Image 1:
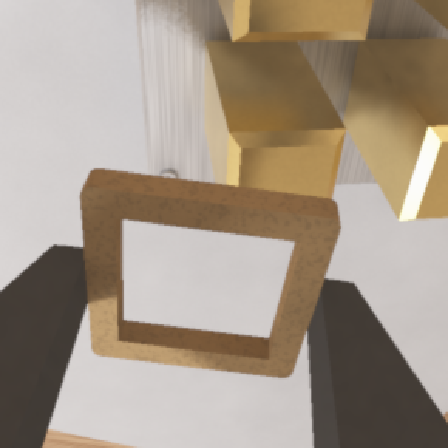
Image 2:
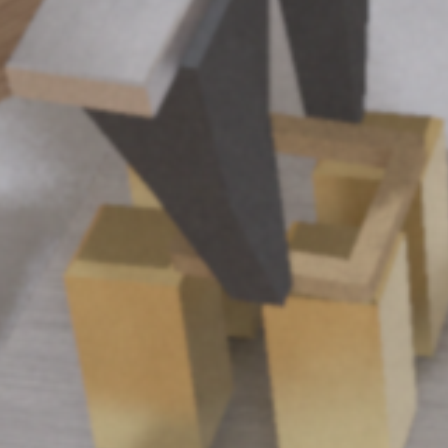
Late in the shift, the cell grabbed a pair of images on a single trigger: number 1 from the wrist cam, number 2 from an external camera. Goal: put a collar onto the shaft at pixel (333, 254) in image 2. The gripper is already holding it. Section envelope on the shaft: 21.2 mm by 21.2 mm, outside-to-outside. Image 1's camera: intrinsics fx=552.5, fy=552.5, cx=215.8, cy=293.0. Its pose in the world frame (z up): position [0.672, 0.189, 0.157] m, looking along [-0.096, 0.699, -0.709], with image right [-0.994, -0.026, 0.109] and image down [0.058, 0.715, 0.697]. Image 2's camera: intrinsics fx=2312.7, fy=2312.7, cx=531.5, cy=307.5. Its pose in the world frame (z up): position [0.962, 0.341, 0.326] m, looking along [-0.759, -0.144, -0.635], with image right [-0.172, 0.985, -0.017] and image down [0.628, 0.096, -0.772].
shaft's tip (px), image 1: (283, 188)
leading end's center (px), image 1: (203, 275)
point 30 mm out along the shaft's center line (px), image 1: (323, 301)
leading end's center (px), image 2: (302, 213)
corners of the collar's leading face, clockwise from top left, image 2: (239, 126), (429, 155), (371, 305), (170, 272)
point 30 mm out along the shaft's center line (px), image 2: (320, 115)
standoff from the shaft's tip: 22 mm
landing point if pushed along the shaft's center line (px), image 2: (313, 315)
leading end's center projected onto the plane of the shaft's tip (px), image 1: (192, 194)
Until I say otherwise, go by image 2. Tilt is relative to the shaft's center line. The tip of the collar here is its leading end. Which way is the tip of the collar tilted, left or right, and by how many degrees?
Right, 3 degrees
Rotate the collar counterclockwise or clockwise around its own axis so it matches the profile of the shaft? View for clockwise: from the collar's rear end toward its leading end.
counterclockwise
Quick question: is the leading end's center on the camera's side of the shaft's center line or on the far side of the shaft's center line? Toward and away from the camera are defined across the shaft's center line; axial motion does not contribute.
camera's side
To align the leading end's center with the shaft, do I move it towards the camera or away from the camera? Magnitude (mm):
17 mm away
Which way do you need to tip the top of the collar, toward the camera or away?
away
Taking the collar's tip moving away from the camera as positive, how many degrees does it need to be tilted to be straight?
-10°
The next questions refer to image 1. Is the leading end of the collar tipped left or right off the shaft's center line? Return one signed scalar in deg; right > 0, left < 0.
10
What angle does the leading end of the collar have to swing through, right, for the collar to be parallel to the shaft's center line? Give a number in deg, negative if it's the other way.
-10
